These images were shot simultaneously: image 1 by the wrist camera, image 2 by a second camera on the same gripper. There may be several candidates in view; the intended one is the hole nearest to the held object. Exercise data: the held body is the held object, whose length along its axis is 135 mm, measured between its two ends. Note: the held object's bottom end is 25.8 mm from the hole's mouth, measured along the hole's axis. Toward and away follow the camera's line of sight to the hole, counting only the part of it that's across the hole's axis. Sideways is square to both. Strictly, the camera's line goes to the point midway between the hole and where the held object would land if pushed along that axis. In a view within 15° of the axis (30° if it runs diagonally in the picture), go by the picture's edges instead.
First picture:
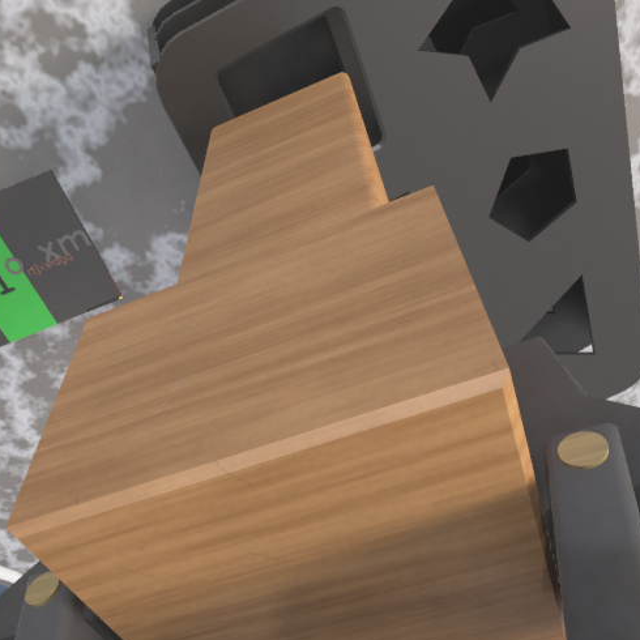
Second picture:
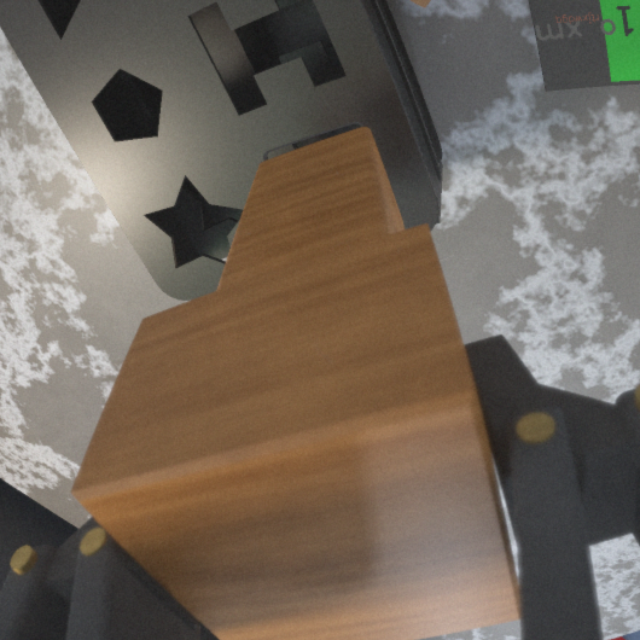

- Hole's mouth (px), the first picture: (304, 110)
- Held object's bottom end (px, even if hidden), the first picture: (303, 169)
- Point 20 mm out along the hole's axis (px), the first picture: (318, 129)
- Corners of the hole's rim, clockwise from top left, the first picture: (214, 75), (340, 7), (385, 142), (273, 199)
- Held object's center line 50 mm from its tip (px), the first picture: (309, 260)
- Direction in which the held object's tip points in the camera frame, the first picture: [-0.03, -0.68, 0.74]
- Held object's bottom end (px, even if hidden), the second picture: (332, 193)
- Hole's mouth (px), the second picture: (330, 183)
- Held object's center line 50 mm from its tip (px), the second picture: (331, 267)
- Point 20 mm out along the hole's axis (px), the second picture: (319, 206)
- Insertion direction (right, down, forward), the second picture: [0.20, -0.72, 0.67]
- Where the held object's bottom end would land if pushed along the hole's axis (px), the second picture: (345, 164)
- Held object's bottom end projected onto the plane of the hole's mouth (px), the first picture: (286, 141)
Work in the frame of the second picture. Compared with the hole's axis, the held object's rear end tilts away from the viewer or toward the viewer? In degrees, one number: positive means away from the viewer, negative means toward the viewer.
-6
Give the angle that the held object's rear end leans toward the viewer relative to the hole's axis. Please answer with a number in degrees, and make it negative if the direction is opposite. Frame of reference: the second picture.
6
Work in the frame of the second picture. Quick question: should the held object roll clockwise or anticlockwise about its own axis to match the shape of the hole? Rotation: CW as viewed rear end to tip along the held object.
Anticlockwise
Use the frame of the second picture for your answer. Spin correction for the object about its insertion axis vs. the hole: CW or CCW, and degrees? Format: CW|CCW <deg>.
CCW 2
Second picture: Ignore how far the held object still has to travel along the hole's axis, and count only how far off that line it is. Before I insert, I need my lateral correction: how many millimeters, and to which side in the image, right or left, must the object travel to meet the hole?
2.1 mm, left
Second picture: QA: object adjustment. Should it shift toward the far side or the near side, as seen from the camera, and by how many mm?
Far side, 9.2 mm
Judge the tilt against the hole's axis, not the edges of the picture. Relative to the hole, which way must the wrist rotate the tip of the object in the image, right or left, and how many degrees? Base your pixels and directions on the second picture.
Right, 8 degrees
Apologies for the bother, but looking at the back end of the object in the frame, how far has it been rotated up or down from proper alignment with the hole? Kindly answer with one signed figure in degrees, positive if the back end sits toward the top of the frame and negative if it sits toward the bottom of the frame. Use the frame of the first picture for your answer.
-3°
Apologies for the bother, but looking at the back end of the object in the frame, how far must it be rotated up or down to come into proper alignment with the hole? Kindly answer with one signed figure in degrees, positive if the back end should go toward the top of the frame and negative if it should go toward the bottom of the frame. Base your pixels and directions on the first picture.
+3°
